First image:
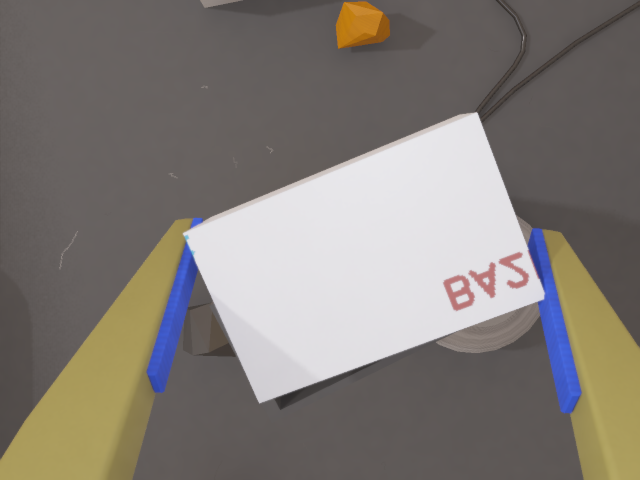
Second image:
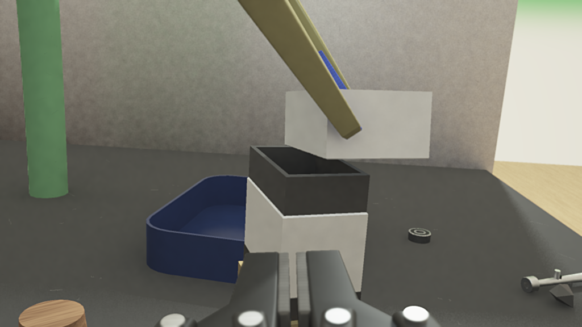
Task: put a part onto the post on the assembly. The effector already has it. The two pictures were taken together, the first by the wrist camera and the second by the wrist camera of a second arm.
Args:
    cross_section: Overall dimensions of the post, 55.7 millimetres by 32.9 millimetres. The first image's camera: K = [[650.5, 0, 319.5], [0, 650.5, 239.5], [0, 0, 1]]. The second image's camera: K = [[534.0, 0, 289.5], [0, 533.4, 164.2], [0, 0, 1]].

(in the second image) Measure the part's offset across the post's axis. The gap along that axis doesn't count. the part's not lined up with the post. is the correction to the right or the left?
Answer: to the left
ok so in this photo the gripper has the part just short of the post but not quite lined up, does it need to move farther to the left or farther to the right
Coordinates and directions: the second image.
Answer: farther to the left
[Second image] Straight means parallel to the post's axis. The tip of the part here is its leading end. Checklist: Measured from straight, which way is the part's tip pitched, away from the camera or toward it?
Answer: The tip is pitched 6° toward the camera.
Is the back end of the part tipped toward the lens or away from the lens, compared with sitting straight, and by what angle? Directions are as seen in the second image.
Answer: Away from the lens, 6°
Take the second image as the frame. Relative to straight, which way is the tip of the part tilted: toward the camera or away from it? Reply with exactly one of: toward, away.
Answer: toward
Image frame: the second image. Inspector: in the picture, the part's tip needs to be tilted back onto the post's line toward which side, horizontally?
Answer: Left
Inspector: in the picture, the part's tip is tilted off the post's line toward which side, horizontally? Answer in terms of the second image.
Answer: Right
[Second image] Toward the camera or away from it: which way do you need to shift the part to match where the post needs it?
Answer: Away
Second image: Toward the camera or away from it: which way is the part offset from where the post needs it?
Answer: Toward
